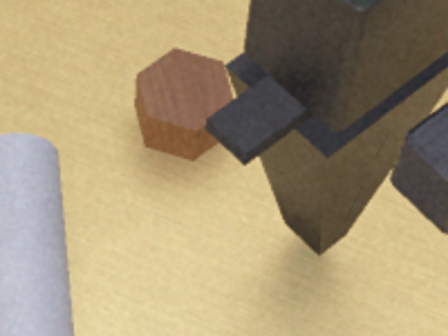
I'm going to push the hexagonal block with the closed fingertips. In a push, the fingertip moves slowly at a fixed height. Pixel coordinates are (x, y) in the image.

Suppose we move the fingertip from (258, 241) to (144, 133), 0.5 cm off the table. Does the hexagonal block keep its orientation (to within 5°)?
No.
